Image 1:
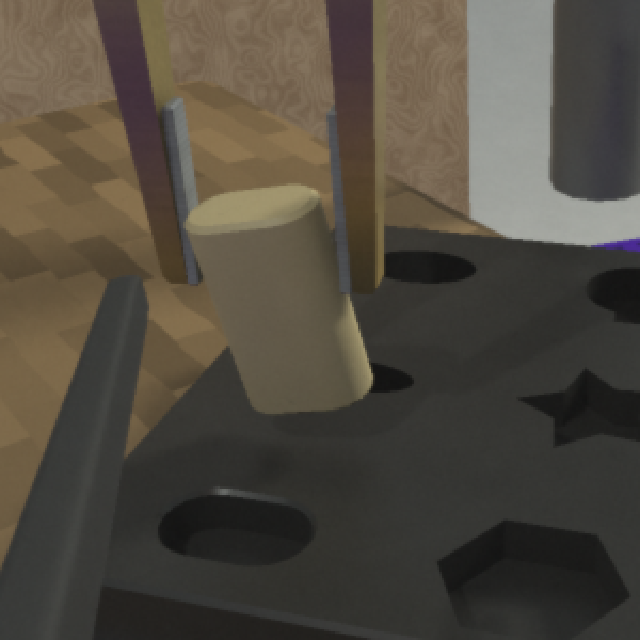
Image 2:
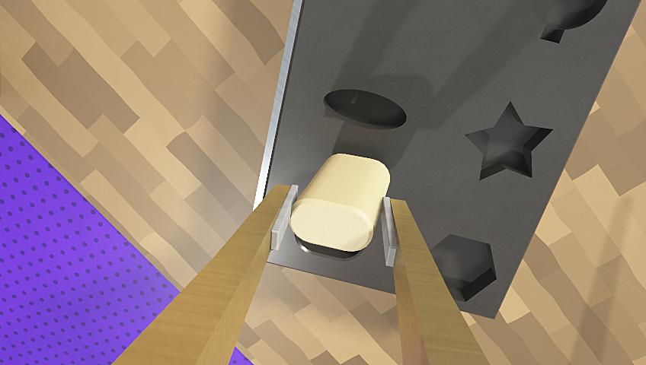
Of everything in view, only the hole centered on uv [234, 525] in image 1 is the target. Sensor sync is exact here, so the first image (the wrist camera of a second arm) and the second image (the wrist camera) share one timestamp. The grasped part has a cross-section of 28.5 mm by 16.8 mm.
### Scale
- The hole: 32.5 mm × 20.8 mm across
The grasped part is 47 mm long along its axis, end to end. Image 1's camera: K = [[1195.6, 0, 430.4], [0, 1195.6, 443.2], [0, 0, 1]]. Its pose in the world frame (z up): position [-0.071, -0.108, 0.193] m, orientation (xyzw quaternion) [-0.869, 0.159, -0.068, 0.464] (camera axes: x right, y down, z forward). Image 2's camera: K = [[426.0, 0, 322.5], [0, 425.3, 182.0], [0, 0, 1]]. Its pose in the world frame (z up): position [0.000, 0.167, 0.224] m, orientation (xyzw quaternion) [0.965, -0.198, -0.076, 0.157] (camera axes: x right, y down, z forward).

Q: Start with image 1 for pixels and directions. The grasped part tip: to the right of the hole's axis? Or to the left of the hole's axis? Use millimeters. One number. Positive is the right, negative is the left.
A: 19.8

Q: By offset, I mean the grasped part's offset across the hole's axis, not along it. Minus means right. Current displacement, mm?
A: -19.8 mm

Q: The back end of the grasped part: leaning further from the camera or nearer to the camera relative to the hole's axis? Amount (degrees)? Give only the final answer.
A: 1° nearer

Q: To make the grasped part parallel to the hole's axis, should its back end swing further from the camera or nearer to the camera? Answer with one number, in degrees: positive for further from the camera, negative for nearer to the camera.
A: 1

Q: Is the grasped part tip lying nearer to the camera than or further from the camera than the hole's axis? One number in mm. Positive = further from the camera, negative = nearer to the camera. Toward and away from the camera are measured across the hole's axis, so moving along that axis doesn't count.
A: 31.1

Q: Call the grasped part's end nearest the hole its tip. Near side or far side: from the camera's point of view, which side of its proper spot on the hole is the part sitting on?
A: Far side

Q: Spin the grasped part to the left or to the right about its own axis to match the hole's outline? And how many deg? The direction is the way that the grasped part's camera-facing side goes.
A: 7° left

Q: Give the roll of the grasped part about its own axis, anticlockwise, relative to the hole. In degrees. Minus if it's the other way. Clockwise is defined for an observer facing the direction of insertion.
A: 7

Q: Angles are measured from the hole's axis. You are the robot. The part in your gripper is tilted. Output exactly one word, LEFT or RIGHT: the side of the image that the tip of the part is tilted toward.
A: RIGHT

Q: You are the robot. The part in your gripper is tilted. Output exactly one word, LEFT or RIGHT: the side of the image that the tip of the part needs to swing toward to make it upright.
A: LEFT
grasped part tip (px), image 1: (312, 393)
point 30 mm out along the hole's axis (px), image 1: (215, 400)
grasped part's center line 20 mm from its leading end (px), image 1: (287, 317)
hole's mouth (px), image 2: (330, 237)
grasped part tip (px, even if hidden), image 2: (356, 174)
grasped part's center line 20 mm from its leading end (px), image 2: (346, 193)
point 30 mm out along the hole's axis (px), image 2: (325, 270)
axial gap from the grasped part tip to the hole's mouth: 10.1 mm
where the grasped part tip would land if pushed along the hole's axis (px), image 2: (356, 166)
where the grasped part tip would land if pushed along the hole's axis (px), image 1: (316, 431)
